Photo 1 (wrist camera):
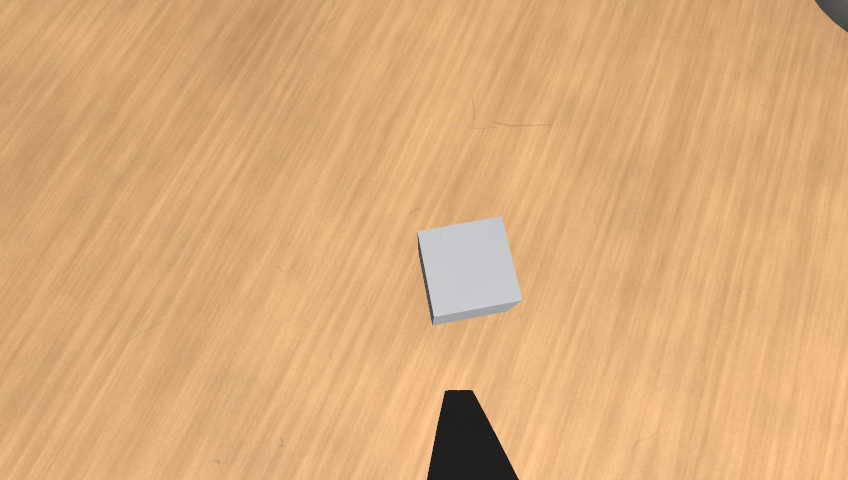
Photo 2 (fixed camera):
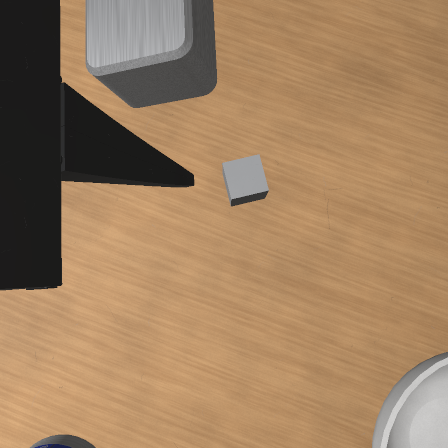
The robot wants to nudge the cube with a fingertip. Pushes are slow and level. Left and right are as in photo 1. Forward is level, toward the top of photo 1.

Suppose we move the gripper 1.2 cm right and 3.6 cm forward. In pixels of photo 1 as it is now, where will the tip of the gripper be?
(495, 278)

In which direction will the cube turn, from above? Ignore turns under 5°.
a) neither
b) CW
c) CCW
c
